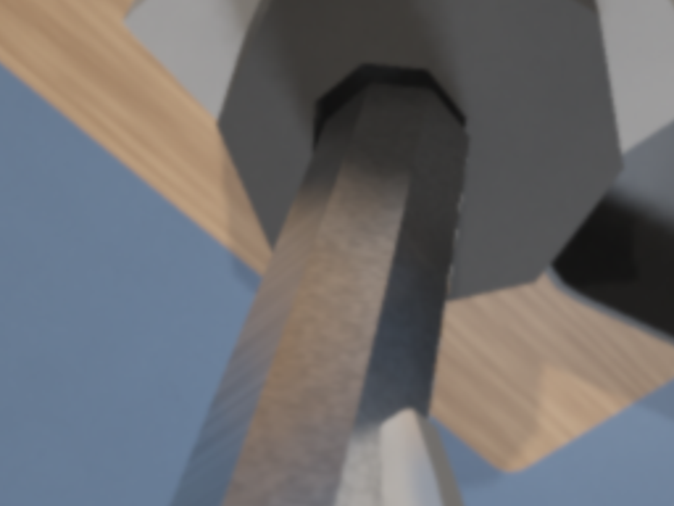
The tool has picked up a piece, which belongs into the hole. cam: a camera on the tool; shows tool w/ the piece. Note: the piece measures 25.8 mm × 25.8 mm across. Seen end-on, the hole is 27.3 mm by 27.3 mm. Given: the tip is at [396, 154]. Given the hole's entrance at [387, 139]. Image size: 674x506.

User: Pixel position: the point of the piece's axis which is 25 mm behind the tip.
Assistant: [379, 217]
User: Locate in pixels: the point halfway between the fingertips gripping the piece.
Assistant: [309, 482]
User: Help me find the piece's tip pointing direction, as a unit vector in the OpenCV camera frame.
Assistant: [0.13, -0.65, 0.74]
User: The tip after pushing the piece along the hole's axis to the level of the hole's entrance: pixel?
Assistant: [396, 150]
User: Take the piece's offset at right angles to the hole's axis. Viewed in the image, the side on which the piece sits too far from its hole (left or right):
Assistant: Right
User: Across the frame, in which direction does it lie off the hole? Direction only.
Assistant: right
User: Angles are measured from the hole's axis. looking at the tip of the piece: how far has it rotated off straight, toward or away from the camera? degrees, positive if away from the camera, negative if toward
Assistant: +5°
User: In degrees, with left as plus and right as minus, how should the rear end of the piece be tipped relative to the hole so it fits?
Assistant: -5°
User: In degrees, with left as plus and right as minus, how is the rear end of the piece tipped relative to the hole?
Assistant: +5°
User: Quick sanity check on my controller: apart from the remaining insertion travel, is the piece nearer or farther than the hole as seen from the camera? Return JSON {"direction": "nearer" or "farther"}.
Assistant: {"direction": "farther"}
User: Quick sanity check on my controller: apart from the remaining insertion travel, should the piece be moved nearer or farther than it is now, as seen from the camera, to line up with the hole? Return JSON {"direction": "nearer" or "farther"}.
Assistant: {"direction": "nearer"}
